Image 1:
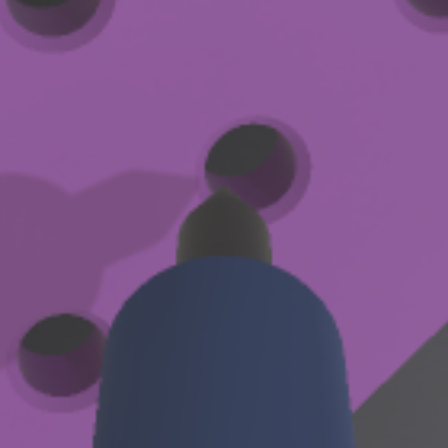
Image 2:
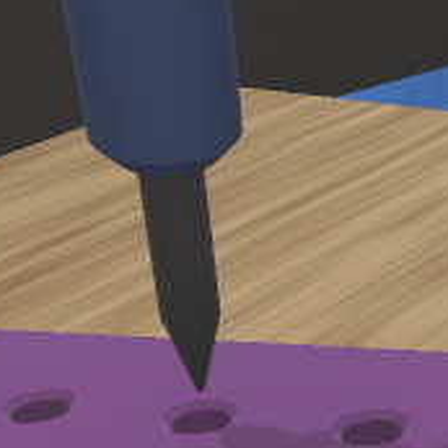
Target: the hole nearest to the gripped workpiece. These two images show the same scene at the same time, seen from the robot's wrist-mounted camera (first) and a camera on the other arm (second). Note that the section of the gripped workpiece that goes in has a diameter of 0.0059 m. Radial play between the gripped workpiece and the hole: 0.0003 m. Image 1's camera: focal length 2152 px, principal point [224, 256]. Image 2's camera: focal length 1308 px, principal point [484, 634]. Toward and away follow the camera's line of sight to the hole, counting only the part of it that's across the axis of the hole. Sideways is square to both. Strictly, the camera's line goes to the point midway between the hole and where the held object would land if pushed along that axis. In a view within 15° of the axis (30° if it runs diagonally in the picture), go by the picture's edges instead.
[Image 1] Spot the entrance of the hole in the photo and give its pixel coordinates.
[253, 172]
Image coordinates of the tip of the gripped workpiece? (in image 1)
[223, 192]
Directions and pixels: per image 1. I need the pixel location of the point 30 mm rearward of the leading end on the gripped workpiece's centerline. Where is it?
[223, 392]
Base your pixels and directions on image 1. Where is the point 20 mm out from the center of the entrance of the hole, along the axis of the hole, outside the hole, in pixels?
[315, 288]
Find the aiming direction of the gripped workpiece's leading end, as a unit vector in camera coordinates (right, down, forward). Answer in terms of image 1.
[0.00, -0.38, 0.92]
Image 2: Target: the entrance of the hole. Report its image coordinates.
[200, 415]
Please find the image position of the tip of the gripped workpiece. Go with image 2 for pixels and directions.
[200, 389]
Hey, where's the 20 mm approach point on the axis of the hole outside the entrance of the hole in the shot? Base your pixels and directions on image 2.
[163, 227]
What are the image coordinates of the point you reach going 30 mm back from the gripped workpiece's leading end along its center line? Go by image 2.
[160, 95]
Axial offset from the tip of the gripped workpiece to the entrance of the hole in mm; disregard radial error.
4.2 mm
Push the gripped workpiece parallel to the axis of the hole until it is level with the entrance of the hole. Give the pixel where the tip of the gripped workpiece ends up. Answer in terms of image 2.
[207, 426]
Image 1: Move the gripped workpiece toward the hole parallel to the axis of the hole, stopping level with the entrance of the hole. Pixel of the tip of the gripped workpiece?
[213, 170]
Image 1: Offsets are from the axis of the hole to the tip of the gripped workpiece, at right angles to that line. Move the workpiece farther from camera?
Yes
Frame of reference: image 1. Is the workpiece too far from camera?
No
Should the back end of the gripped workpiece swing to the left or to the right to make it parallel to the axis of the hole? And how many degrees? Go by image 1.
Right, 9°
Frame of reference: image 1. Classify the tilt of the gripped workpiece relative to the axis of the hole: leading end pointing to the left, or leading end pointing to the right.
Right
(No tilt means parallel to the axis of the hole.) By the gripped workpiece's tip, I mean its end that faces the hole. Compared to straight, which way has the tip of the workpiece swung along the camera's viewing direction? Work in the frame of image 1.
Away from the camera
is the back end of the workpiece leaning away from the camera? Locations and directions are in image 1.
no
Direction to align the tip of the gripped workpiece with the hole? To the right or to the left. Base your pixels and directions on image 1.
Right
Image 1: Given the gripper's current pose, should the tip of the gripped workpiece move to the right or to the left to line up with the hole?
Right
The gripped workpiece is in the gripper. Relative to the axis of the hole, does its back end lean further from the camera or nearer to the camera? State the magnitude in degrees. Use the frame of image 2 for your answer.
Nearer, 10°
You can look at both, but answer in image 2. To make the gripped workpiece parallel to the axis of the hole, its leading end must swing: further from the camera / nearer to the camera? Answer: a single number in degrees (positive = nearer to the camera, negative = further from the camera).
10
